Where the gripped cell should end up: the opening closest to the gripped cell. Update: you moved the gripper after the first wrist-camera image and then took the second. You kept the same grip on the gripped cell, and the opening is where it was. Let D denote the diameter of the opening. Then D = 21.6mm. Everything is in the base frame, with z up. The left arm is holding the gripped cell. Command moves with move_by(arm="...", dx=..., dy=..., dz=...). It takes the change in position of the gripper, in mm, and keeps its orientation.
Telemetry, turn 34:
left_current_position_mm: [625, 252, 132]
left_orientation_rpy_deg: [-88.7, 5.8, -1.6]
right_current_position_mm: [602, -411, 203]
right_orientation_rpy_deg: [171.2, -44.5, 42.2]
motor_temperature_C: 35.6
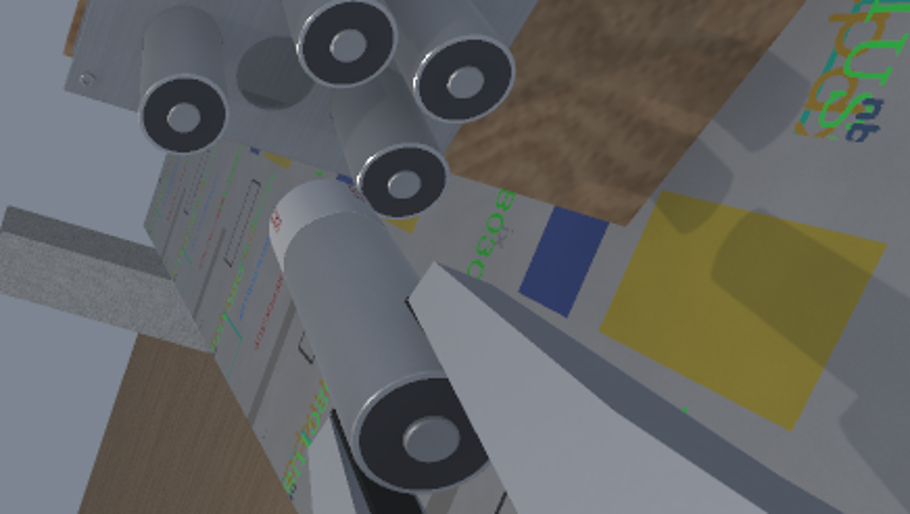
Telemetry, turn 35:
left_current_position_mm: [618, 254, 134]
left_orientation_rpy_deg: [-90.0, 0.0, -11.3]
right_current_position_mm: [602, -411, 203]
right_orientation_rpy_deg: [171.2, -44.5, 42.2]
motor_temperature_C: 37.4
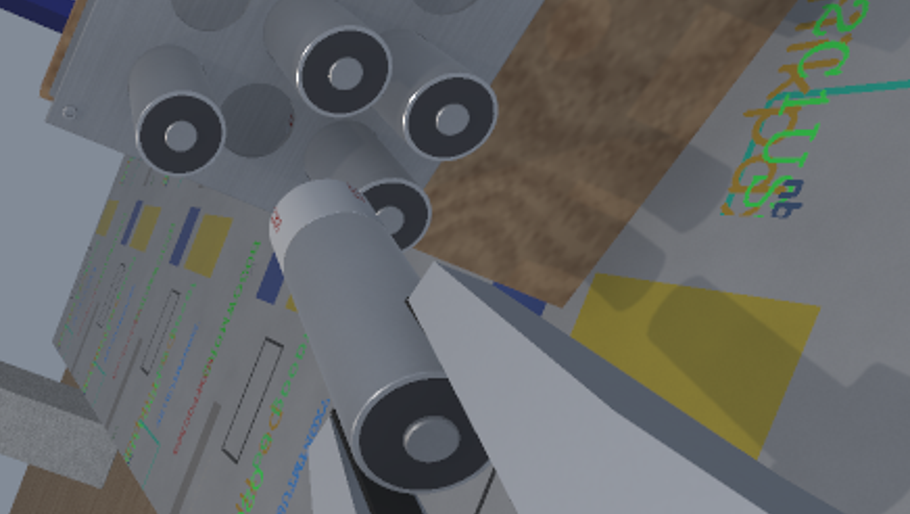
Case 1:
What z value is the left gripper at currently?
134
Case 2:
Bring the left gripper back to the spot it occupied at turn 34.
move_by(arm="left", dx=7, dy=-2, dz=-2)
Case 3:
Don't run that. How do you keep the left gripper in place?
move_by(arm="left", dx=0, dy=0, dz=0)
